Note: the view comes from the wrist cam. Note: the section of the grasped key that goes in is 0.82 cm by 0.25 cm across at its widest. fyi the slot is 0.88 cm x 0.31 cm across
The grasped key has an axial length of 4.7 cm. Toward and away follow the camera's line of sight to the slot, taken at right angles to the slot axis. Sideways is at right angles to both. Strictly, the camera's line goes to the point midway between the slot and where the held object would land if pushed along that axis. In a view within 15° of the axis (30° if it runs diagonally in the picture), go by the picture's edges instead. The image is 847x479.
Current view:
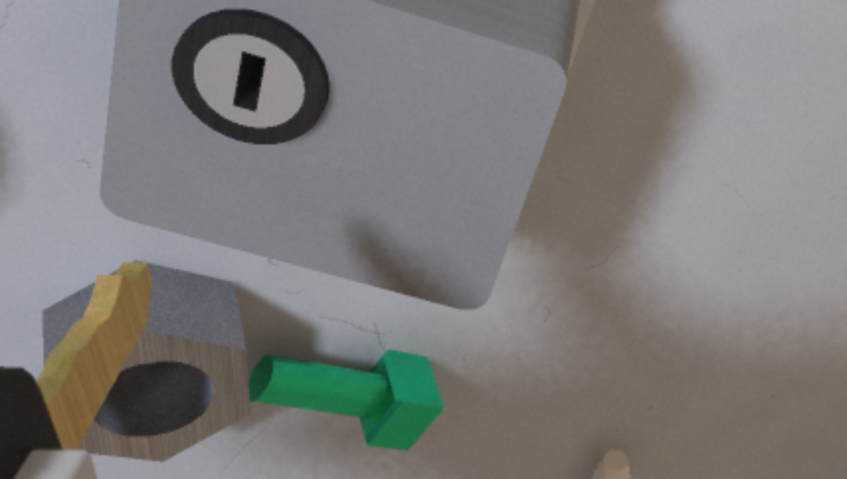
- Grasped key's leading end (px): [137, 271]
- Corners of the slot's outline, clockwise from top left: [242, 50], [266, 58], [256, 112], [232, 105]
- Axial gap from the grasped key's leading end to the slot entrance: 39.2 mm

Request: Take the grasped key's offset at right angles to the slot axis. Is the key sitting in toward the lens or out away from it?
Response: in

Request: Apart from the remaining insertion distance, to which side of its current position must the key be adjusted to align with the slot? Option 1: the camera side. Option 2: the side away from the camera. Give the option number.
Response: 2

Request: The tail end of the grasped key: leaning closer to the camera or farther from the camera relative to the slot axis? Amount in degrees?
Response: 3 degrees closer

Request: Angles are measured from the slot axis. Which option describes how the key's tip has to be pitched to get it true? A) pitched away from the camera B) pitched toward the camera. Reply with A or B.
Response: B
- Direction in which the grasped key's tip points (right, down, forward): [0.01, -0.55, 0.84]
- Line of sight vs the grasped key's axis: 44 degrees

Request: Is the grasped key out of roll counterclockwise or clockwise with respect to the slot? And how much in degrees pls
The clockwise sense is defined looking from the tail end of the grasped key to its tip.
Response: 19 degrees counterclockwise

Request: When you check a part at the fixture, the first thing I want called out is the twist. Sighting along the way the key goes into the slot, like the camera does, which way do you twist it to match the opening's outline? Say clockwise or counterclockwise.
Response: clockwise
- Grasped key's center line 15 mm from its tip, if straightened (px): [77, 377]
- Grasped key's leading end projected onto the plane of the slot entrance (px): [251, 72]
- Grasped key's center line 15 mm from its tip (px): [77, 372]
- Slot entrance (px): [249, 82]
